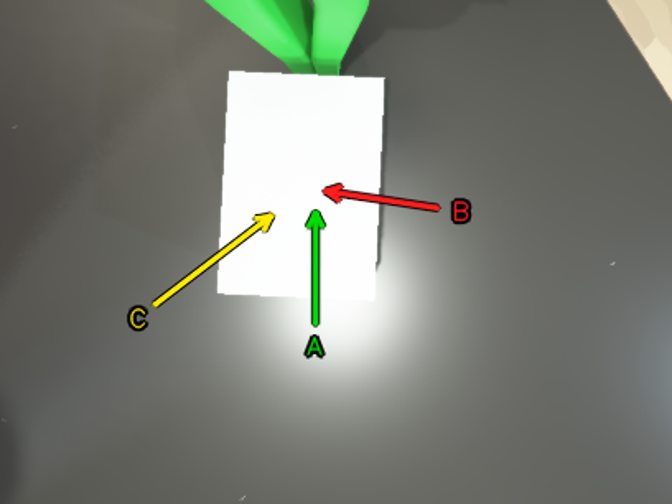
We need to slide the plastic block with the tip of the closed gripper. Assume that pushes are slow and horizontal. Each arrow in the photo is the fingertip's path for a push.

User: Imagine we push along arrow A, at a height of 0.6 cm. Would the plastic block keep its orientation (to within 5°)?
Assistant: Yes

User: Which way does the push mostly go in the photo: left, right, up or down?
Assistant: up
